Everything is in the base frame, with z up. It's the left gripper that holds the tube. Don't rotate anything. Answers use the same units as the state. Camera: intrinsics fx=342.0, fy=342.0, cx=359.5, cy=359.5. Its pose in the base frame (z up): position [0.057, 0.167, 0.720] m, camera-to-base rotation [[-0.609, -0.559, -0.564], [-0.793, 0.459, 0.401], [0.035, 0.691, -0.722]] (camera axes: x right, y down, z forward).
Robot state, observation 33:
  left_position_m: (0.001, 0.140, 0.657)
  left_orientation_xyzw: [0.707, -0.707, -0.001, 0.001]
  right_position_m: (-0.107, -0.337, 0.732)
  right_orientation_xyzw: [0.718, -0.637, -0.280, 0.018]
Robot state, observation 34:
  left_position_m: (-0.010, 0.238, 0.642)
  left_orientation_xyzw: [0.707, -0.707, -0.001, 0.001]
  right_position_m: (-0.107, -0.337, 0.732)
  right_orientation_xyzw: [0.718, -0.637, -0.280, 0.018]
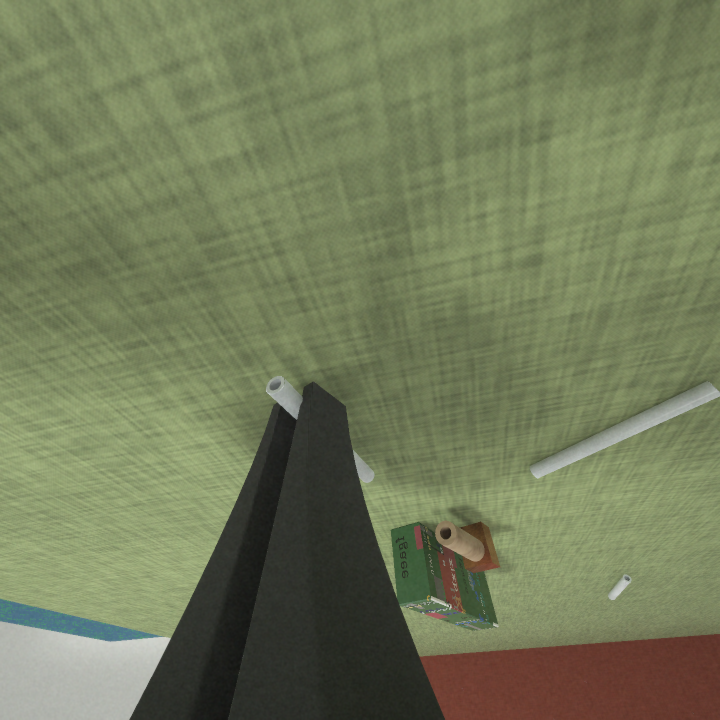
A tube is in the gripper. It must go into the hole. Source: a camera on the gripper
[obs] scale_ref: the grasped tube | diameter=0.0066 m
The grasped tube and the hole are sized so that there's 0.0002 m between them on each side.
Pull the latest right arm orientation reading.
[0.718, -0.637, -0.280, 0.018]
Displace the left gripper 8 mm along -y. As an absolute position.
(-0.010, 0.230, 0.642)
